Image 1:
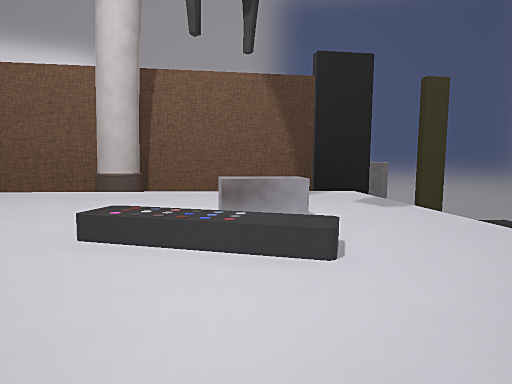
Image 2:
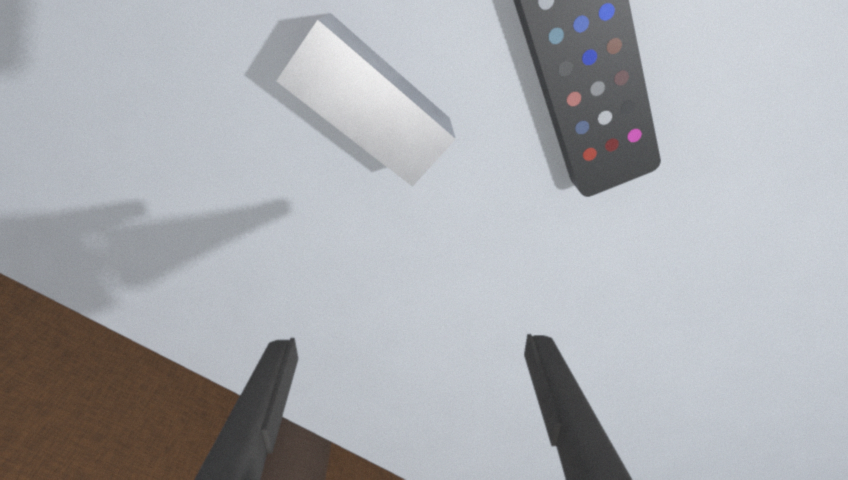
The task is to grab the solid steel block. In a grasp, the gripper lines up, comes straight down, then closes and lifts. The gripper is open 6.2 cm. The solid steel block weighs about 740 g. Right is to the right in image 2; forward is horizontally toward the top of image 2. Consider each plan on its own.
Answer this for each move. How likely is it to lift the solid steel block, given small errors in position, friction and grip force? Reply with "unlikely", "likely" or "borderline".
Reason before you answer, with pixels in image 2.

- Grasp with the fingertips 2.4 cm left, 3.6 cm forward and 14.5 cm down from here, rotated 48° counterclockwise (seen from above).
Open fingertips: [324, 135] and [401, 41]
Their height above the table: 1.1 cm
Way in: clear.
The fingers overlap it by 2.6 cm from their tips.
Width at the pads: 3.2 cm
Once gripped, the pads press on it head-on.
Weight: about 740 g
Center of mass: [372, 101], 0.7 cm horizontally from the middle of where it's gripped
The pads can hold that.
Answer: likely

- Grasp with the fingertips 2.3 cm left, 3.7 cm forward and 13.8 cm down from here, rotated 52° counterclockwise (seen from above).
Open fingertips: [327, 139] and [400, 36]
Their height above the table: 1.9 cm
Way in: clear.
The fingers overlap it by 1.8 cm from their tips.
Width at the pads: 3.2 cm
Once gripped, the pads press on it head-on.
Weight: about 740 g
Center of mass: [372, 101], 0.7 cm horizontally from the middle of where it's gripped
The pads can hold that.
Answer: likely

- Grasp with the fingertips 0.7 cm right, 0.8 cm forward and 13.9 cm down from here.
Open fingertips: [364, 147] and [482, 146]
Their height above the table: 1.7 cm
Way in: clear.
The fingers overlap it by 2.0 cm from their tips.
They meet a corner or a slope.
That's too steep for friction to hold.
Answer: unlikely

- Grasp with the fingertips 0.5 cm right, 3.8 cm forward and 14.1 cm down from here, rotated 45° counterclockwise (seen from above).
Open fingertips: [377, 130] and [466, 39]
Their height above the table: 1.5 cm
Way in: a finger hits the solid steel block at [379, 150].
Answer: unlikely

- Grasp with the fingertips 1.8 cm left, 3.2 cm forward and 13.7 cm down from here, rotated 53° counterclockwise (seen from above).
Open fingertips: [337, 149] and [409, 48]
Their height above the table: 2.0 cm
Way in: clear.
The fingers overlap it by 1.7 cm from their tips.
Width at the pads: 3.2 cm
Once gripped, the pads press on it head-on.
Weight: about 740 g
Center of mass: [372, 101], 0.1 cm horizontally from the middle of where it's gripped
The pads can hold that.
Answer: likely

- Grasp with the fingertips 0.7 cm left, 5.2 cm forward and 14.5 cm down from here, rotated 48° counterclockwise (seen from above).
Open fingertips: [354, 104] and [436, 3]
Their height above the table: 1.1 cm
Way in: a finger hits the solid steel block at [353, 125].
Answer: unlikely
